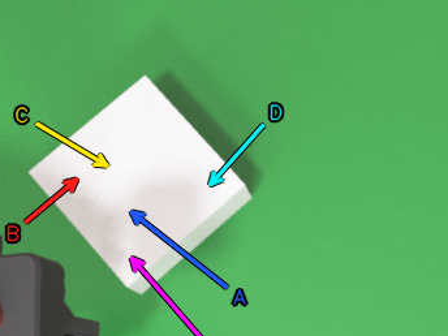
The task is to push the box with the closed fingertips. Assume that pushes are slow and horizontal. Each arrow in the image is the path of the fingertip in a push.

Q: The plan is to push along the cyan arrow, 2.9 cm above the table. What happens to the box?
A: It slides, and turns clockwise by about 20° (seen from above).
